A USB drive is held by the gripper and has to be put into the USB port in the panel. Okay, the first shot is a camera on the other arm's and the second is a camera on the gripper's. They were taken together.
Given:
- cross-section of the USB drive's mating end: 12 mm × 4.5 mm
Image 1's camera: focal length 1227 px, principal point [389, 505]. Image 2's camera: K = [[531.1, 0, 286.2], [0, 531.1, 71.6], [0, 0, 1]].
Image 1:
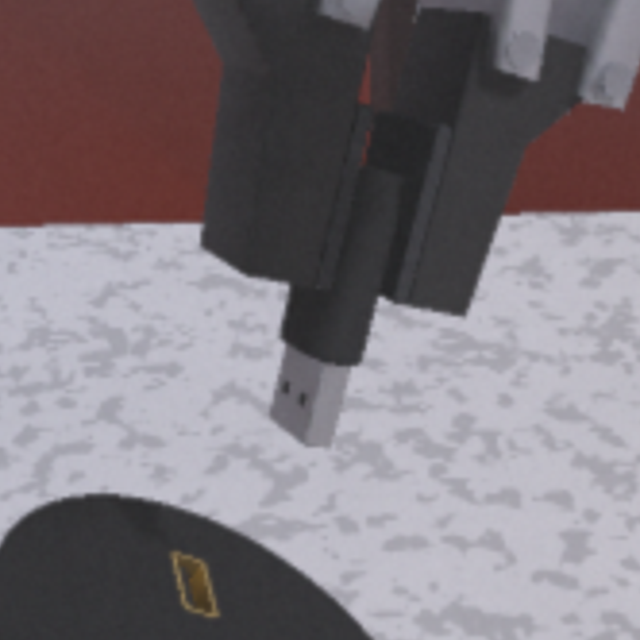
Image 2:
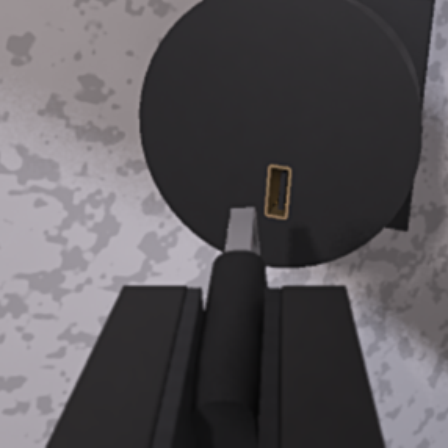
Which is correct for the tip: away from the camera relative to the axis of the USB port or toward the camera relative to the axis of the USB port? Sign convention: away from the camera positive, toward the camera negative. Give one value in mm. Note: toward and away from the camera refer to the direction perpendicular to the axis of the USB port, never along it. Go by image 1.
-3
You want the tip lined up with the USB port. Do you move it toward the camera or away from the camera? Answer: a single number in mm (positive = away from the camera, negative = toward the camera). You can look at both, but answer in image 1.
+3
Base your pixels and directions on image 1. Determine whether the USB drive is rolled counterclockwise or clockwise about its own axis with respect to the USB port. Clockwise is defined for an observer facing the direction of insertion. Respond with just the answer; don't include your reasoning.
counterclockwise
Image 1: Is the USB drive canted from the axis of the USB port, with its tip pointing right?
yes
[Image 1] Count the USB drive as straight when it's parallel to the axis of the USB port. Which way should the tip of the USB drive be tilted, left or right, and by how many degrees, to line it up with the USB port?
Left, 20 degrees
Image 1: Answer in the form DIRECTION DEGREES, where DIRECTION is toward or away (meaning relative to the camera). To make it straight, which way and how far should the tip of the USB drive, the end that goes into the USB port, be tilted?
away 7
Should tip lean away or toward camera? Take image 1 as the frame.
away
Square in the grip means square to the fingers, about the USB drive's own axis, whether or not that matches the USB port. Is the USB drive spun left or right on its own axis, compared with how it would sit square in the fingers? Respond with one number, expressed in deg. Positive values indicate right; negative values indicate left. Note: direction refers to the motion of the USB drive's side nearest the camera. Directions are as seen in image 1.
+4
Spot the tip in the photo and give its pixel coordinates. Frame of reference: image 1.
[298, 433]
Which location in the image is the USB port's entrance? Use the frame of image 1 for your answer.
[194, 584]
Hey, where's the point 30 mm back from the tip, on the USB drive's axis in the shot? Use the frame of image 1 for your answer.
[350, 221]
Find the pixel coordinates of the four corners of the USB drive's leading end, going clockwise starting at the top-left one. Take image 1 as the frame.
[267, 418], [294, 421], [332, 449], [303, 446]
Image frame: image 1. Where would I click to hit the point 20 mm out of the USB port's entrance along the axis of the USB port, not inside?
[262, 487]
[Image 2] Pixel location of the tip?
[246, 233]
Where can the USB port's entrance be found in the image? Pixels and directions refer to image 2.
[277, 192]
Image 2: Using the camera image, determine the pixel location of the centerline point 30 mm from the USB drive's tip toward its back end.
[231, 378]
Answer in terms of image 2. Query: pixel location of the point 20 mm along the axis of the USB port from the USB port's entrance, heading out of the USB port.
[254, 222]
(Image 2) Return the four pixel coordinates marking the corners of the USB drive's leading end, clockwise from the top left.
[231, 207], [255, 206], [260, 257], [237, 258]
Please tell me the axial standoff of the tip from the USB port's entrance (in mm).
32 mm
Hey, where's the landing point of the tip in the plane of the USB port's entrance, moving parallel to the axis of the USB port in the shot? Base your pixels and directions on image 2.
[285, 182]
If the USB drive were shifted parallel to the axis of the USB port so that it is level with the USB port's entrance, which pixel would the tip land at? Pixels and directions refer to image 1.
[187, 593]
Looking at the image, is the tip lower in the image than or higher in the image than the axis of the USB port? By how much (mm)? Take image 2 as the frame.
higher, 3 mm
